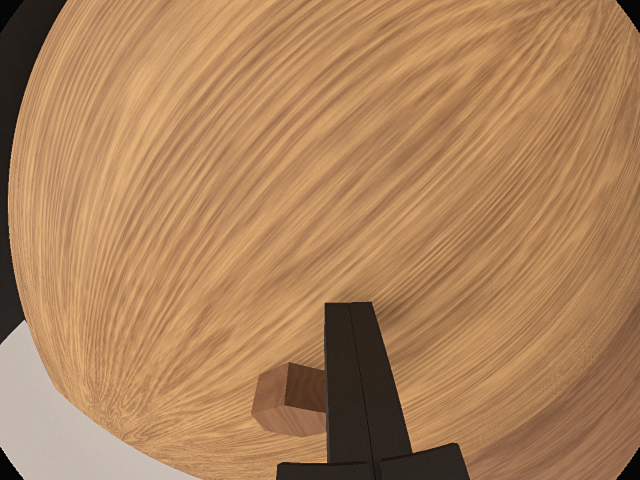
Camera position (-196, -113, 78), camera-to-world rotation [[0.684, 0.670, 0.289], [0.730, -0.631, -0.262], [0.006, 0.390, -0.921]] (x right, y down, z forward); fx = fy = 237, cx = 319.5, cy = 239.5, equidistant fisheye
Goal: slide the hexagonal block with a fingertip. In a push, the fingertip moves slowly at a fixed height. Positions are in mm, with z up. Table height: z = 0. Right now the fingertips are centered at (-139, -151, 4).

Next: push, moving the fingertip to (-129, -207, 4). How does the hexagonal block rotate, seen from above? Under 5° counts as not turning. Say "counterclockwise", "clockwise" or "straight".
counterclockwise

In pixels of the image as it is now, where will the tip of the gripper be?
(277, 379)
